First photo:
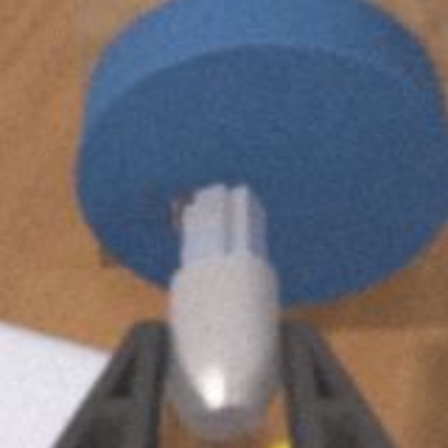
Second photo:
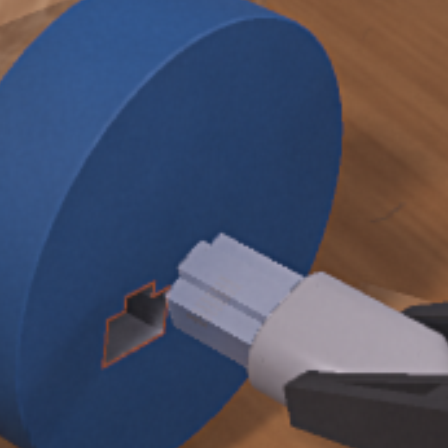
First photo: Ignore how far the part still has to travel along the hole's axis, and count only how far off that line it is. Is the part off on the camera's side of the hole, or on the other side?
the camera's side

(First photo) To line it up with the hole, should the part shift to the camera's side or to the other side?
the other side

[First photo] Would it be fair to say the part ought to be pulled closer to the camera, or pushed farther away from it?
pushed

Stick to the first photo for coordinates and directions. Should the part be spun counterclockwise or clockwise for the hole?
Clockwise

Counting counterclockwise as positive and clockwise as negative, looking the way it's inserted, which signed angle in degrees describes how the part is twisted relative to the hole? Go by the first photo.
27°

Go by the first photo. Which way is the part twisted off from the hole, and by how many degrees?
Counterclockwise, 27°

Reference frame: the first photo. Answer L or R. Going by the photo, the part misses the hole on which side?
R

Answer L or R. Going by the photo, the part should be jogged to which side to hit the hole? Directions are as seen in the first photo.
L
